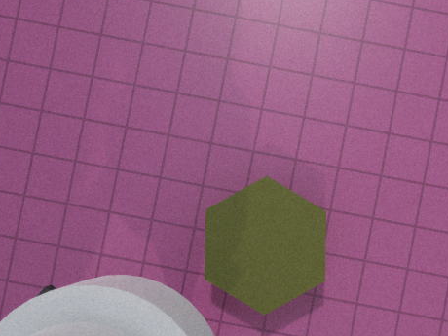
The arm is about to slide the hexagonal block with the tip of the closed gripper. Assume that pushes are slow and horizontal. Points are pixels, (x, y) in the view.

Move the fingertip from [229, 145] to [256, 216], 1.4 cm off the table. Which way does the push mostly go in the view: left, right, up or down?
down

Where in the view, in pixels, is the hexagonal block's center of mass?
[266, 244]

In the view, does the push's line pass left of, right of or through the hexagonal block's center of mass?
Through it

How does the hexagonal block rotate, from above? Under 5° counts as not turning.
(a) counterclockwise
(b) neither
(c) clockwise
b
